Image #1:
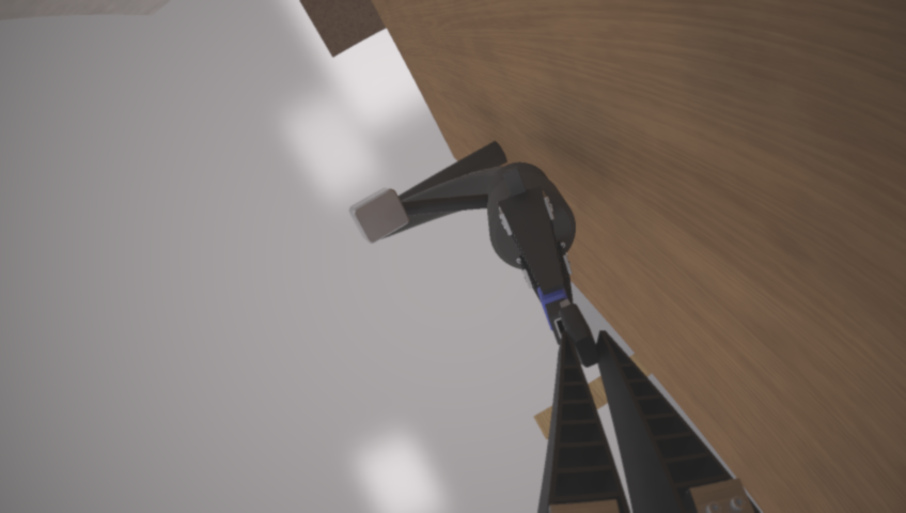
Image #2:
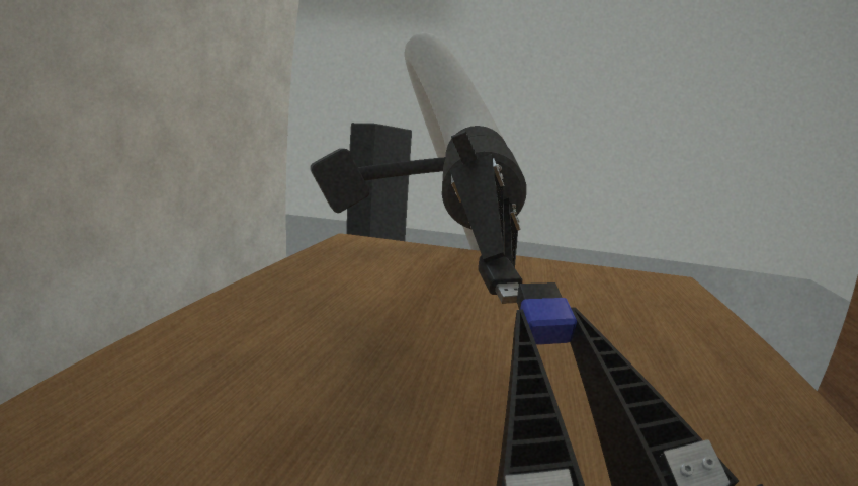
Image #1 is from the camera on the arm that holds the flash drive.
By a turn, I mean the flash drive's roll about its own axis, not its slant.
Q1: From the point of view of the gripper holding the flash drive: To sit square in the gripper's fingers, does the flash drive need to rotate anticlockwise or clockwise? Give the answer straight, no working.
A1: Clockwise
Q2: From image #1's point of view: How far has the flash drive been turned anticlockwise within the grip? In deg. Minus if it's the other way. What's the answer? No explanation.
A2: 27
